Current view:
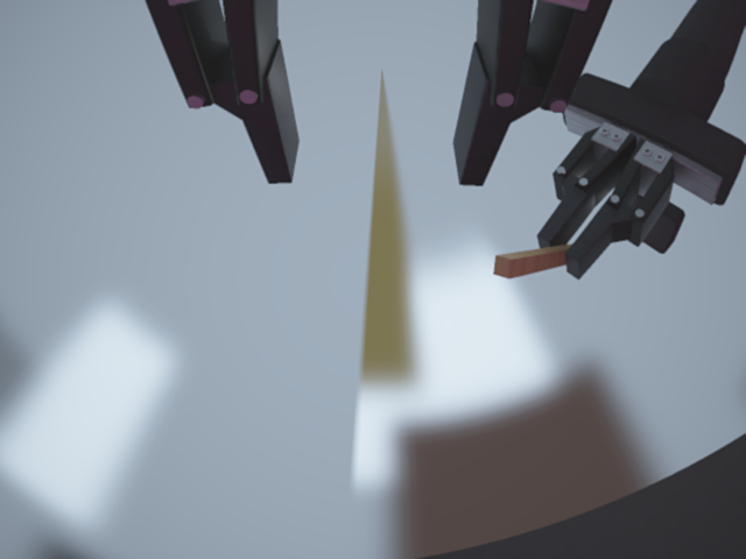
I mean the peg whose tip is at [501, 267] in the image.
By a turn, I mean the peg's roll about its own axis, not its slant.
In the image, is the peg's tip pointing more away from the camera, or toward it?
toward
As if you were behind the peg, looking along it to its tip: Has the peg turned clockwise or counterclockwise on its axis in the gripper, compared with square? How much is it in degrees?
19° clockwise
